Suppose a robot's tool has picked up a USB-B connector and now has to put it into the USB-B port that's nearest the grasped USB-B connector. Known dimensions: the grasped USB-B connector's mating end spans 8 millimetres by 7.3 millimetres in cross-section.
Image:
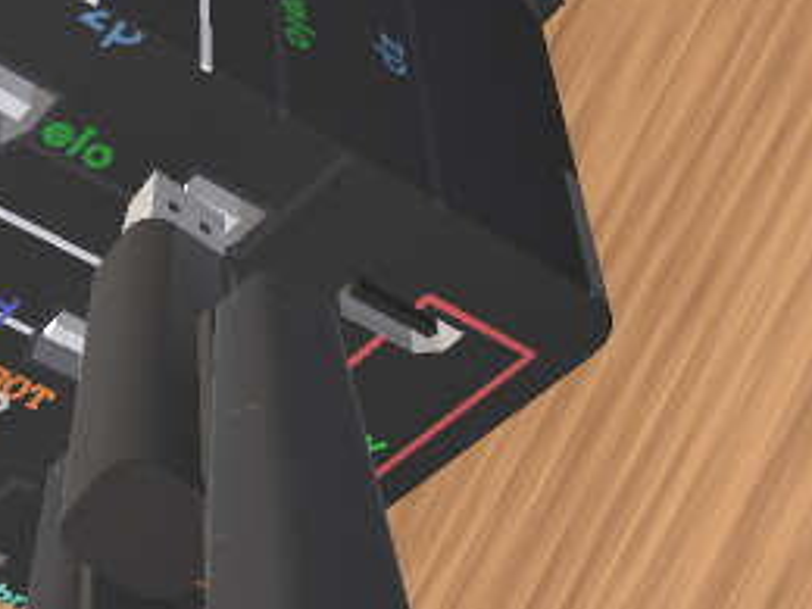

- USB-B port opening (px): (207, 218)
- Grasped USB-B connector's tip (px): (168, 220)
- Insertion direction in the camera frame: [-0.01, -0.75, 0.66]
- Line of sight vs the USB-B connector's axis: 25 degrees
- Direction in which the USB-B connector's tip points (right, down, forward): [0.03, -0.51, 0.86]
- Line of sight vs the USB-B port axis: 43 degrees
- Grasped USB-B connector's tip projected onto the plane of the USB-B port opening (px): (167, 186)
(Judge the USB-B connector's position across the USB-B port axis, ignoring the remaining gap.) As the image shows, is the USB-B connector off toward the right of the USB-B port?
No
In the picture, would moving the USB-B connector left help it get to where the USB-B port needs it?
No
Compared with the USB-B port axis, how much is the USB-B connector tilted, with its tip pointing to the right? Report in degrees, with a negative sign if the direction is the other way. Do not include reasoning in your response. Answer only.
2
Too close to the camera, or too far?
Too close.
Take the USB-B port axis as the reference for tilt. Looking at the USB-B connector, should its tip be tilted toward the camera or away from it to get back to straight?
toward
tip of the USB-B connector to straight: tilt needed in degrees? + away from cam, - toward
-18°
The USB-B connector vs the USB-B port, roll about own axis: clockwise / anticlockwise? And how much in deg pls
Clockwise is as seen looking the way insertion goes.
Anticlockwise, 1 degree
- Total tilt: 18 degrees
